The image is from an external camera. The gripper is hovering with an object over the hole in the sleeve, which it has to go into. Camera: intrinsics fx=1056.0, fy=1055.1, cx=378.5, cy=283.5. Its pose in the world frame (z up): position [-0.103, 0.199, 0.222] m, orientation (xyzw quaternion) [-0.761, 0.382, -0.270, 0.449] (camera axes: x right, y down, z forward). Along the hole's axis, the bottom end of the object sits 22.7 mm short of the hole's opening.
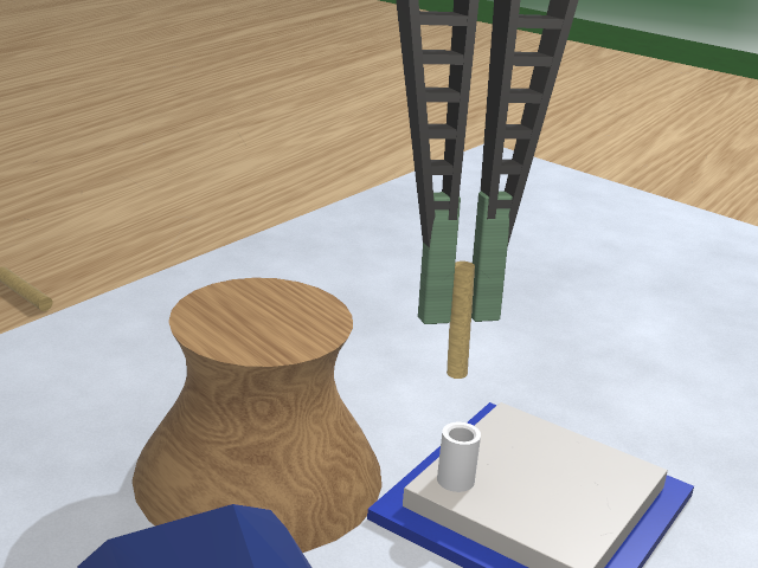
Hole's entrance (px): [461, 433]
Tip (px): [457, 373]
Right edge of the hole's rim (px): [474, 434]
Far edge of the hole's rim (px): [462, 426]
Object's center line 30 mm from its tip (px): [462, 292]
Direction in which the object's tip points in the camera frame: [-0.02, 0.89, 0.46]
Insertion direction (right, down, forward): [-0.07, 0.89, 0.45]
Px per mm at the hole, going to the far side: 1.7
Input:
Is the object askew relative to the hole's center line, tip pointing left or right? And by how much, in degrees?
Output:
Right, 2.8°
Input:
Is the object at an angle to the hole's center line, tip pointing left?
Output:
No
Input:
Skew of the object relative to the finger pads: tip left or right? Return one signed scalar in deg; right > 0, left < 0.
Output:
+4.5
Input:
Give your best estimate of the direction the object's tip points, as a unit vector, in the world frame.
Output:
[0.04, -0.03, -1.00]
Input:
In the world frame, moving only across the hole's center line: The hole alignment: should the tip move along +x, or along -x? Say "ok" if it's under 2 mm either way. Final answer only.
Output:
ok
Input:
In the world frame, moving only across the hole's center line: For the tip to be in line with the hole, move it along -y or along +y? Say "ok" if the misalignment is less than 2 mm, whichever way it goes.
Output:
-y
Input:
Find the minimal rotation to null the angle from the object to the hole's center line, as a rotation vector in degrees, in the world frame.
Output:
[2, 2, 0]
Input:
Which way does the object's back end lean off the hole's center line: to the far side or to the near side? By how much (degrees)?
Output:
Near side, 1.2°
